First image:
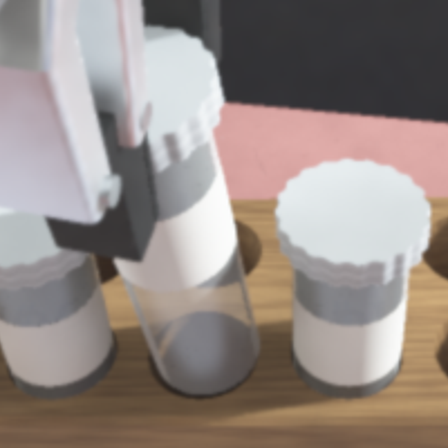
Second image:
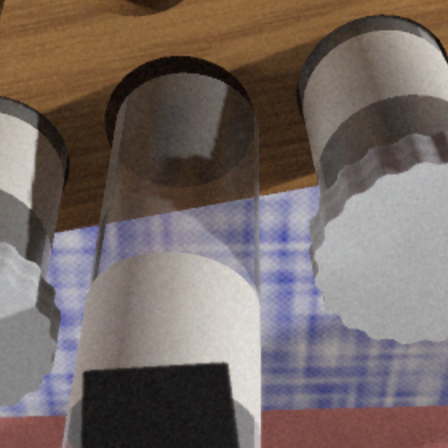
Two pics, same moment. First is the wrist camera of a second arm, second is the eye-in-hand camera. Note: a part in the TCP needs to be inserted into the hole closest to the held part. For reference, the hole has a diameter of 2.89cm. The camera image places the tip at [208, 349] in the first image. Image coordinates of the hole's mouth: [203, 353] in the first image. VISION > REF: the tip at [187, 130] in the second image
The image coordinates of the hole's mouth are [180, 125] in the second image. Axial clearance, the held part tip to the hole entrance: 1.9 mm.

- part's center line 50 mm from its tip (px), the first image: [169, 228]
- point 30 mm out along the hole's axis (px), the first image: [193, 274]
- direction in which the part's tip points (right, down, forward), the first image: [0.12, 0.65, 0.75]
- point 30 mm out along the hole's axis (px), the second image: [180, 217]
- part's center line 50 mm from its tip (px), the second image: [171, 334]
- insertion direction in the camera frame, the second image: [-0.02, -0.65, 0.76]
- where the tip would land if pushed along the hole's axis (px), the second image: [187, 125]
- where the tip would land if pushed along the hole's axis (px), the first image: [208, 354]
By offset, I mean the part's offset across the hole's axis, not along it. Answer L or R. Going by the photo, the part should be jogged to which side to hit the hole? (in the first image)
L
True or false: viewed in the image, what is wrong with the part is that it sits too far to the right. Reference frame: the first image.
True
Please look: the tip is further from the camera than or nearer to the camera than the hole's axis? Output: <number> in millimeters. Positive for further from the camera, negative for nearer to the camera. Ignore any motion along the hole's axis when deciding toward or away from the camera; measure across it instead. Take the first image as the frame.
-0.5
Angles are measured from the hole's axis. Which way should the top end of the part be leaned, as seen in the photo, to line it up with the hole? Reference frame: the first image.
Right
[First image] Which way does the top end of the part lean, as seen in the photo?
Left
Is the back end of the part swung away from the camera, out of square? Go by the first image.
No
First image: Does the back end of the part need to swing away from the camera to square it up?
Yes
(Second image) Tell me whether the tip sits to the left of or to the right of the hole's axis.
right
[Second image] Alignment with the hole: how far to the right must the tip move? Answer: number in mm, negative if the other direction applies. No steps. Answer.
-1.4
